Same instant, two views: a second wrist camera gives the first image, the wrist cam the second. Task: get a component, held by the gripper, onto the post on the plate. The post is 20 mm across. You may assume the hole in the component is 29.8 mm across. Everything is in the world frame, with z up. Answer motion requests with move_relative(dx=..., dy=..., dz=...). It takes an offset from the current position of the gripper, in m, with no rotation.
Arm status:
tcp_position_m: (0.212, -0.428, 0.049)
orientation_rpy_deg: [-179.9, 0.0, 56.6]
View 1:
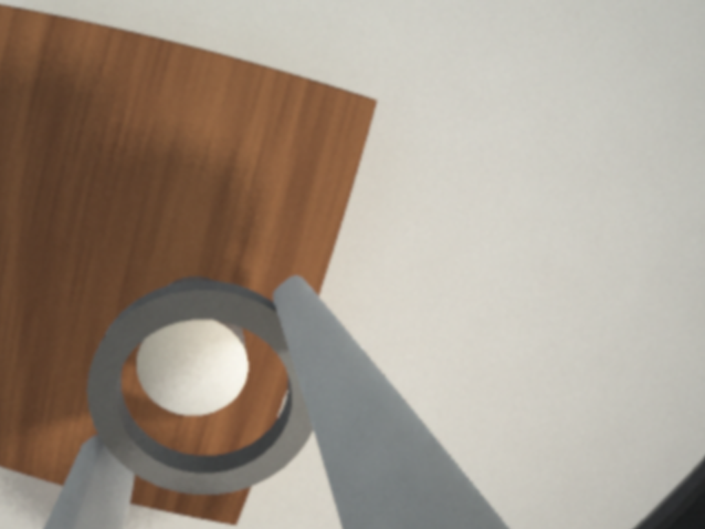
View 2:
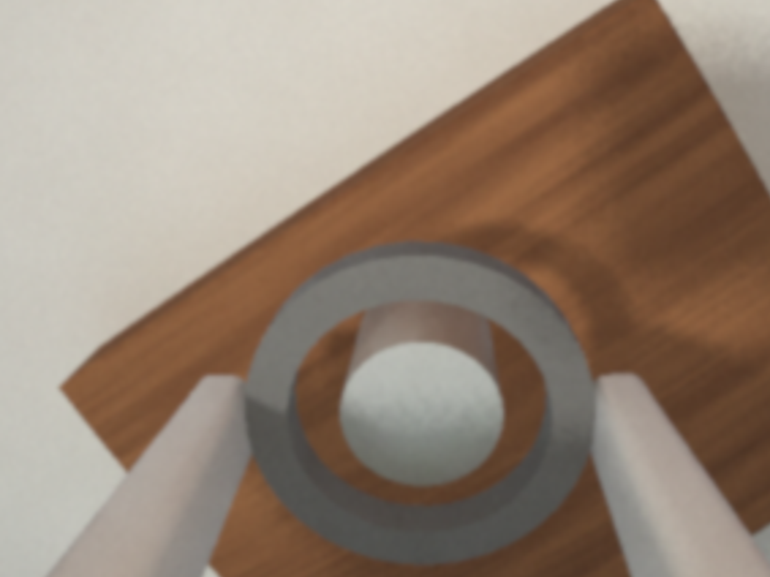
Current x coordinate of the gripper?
0.212 m

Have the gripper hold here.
move_relative(dx=0.000, dy=0.000, dz=0.000)
